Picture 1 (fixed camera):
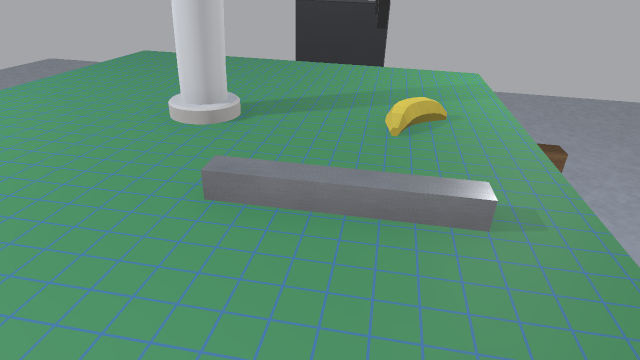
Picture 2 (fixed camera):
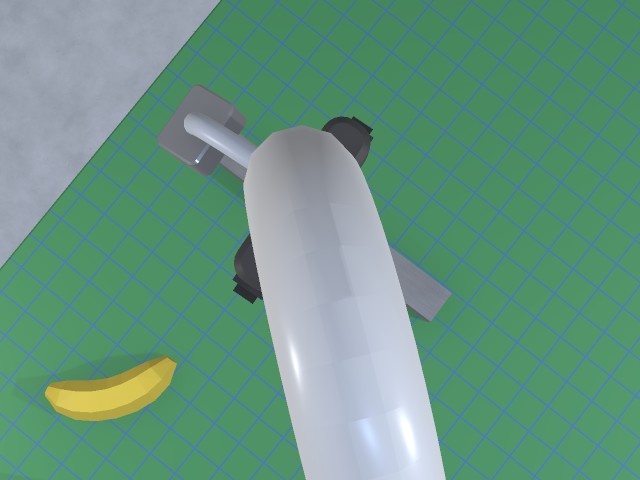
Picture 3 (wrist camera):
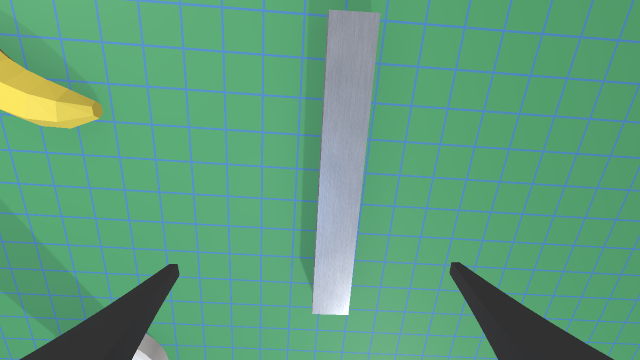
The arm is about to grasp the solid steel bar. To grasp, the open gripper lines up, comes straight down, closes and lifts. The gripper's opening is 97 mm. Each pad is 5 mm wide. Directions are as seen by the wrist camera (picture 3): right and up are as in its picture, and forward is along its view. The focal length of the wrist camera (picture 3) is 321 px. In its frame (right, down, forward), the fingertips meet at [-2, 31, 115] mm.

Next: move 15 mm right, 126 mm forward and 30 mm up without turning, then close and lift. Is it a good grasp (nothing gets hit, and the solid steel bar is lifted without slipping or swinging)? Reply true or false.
true
